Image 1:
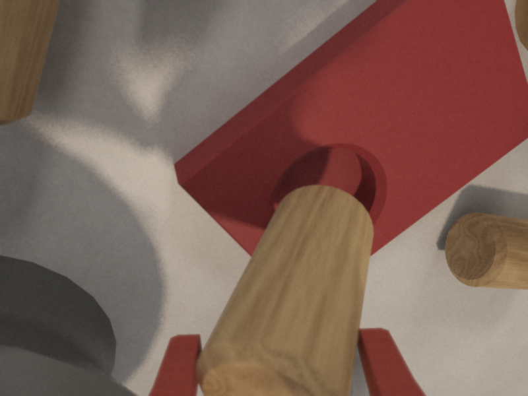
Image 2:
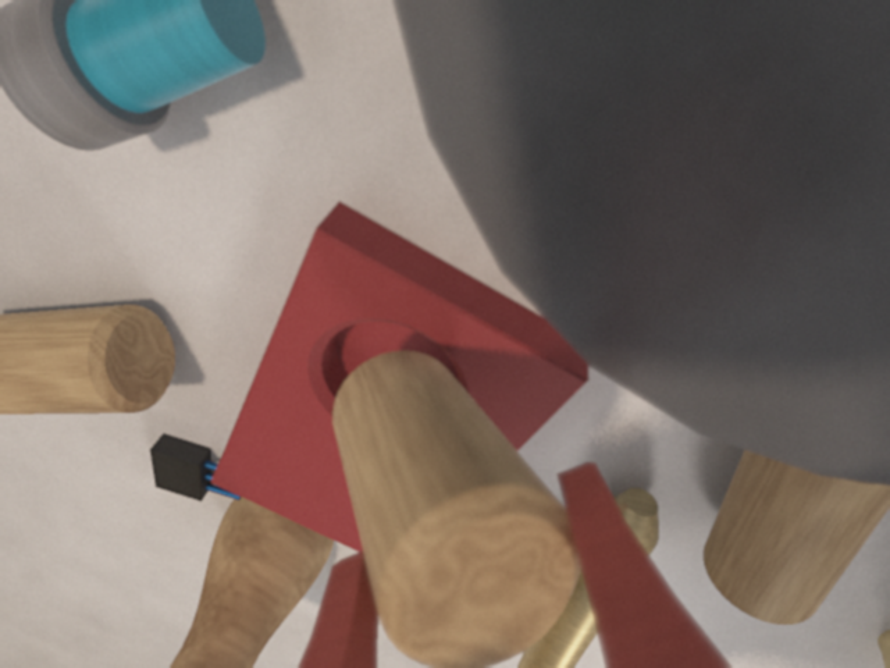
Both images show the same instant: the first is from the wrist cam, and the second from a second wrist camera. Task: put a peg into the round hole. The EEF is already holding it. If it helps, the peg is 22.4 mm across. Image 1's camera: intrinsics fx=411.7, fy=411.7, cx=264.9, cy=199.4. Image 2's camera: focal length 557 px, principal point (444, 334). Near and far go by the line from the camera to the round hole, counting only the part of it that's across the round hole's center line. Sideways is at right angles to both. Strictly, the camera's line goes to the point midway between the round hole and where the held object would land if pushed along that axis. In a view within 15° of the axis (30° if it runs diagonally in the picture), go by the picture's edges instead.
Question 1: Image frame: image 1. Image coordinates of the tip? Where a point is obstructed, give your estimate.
(323, 223)

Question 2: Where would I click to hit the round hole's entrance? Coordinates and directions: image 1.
(329, 203)

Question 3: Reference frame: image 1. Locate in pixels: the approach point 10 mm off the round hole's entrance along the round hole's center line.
(347, 224)

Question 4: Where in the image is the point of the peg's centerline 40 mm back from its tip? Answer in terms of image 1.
(275, 371)

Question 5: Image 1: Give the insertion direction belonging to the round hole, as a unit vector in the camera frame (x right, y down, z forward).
[-0.27, -0.45, 0.85]

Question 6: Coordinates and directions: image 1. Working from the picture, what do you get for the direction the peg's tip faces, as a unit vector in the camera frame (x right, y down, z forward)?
[0.30, -0.51, 0.81]

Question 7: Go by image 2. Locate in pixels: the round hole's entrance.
(386, 387)

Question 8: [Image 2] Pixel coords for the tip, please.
(396, 407)

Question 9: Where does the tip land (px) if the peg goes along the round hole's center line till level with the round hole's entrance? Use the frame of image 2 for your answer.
(407, 379)

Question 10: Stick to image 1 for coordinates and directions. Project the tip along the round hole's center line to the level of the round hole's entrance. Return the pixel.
(311, 208)

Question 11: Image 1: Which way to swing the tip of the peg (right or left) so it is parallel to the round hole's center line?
left

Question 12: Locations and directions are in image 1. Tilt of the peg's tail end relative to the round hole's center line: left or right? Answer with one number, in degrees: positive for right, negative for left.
-28.5
